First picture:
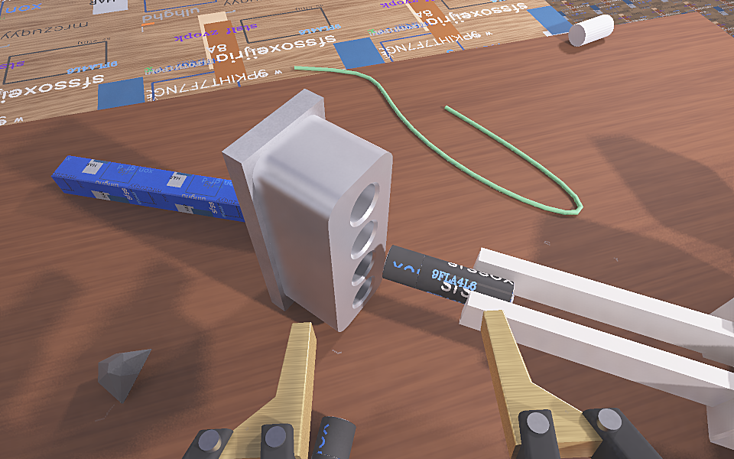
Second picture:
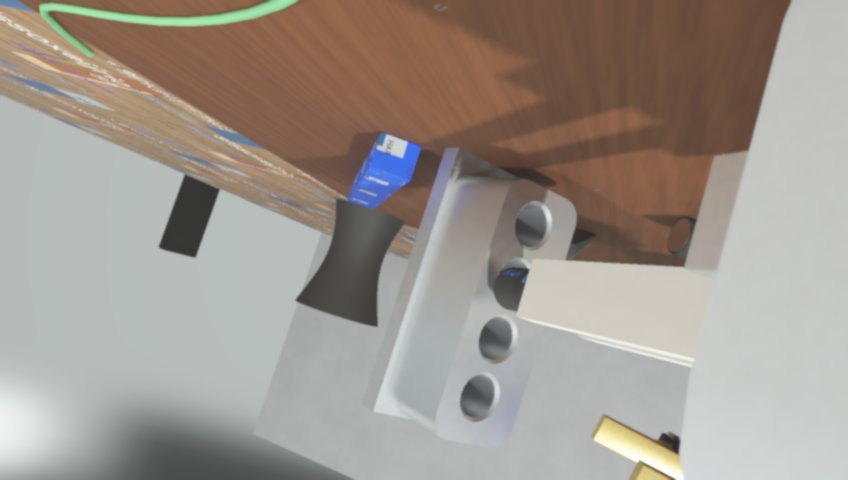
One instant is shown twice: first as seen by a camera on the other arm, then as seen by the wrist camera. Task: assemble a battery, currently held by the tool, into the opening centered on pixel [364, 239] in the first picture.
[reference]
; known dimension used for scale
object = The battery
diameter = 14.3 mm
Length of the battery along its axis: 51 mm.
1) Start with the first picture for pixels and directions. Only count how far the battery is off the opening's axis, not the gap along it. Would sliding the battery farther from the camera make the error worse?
Yes

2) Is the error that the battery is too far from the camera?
Yes

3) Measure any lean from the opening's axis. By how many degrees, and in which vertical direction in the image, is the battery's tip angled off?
14° down

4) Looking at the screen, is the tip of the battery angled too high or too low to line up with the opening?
Too low

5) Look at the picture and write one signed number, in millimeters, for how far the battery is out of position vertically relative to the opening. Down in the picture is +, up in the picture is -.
+2.7 mm

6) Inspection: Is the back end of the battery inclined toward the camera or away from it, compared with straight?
The back end is inclined 9° away from the camera.

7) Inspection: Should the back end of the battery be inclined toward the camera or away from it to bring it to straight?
The back end should be inclined 9° toward the camera.
